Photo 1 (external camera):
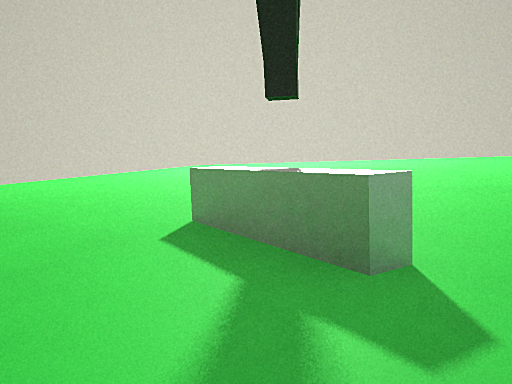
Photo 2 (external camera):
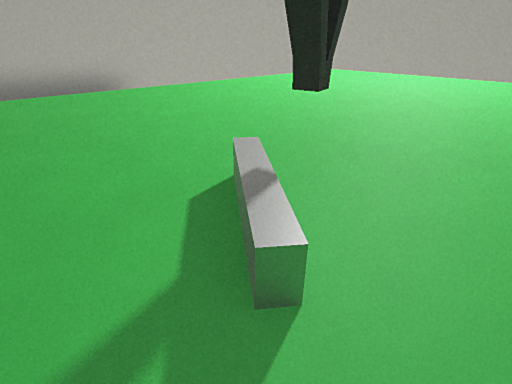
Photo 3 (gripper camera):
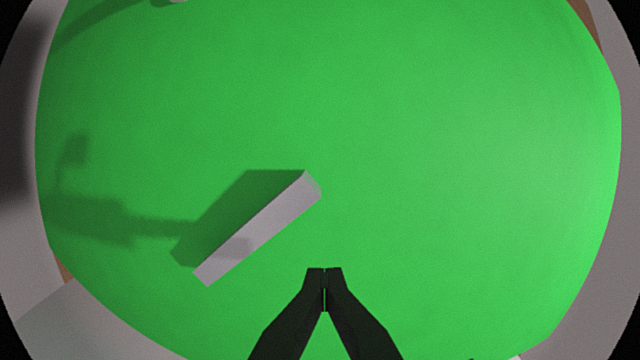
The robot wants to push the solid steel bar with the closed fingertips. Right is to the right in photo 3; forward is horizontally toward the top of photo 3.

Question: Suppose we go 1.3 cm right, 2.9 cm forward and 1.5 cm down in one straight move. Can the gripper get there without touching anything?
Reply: Yes
